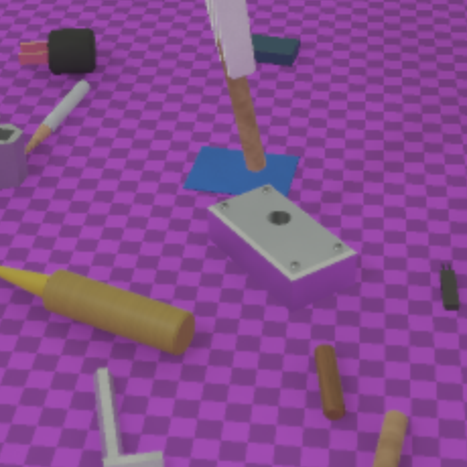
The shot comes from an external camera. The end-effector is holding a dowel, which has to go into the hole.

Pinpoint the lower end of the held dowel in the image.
(256, 166)

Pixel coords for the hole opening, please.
(279, 217)

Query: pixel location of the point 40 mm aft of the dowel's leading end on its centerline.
(238, 86)

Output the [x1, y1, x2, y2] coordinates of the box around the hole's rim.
[266, 210, 291, 224]

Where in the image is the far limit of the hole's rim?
(279, 210)

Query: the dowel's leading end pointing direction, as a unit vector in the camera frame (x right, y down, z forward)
[0.21, 0.79, 0.58]

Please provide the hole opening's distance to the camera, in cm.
50.7 cm

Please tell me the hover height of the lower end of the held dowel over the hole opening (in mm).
24.6 mm

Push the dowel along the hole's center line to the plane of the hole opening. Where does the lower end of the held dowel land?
(256, 215)

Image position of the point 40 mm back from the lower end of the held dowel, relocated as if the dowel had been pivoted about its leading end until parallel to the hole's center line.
(257, 81)

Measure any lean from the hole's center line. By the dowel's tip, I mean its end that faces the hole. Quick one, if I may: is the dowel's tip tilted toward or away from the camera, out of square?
Away

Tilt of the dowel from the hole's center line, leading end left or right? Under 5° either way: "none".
Right
